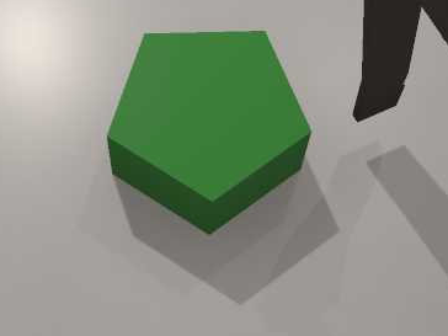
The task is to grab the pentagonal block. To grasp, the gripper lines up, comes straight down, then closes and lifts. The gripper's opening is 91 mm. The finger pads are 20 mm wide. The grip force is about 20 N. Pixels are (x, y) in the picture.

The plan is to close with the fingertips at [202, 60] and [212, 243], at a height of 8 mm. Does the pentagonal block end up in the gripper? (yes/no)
yes
